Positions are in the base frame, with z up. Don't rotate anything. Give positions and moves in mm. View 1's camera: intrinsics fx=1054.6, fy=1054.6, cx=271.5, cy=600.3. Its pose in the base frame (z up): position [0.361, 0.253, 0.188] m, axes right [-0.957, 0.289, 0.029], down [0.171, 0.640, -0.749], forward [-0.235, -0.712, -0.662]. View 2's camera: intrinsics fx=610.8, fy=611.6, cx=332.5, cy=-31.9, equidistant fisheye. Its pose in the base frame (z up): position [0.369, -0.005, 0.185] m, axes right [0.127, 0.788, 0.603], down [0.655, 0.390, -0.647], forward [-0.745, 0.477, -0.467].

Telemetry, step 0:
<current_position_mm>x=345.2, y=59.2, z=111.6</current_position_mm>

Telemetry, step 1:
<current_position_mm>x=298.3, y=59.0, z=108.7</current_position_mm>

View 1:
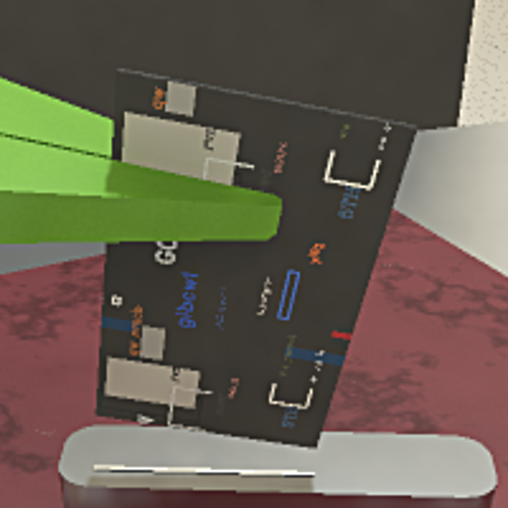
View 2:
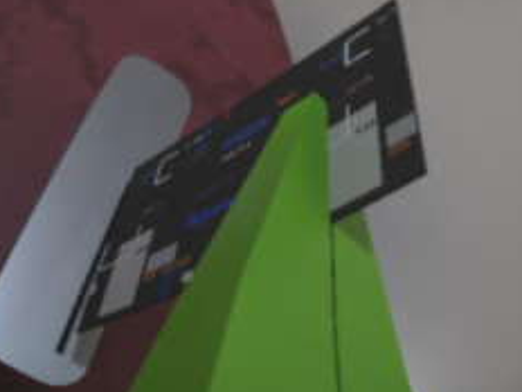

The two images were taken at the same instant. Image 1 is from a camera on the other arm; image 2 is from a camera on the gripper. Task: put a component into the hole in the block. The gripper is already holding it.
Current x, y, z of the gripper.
x=298.3, y=59.0, z=108.7

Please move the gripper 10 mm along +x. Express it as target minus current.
x=10.0, y=0.0, z=0.0

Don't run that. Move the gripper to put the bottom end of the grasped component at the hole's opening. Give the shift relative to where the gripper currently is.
x=1.2, y=0.8, z=-11.0
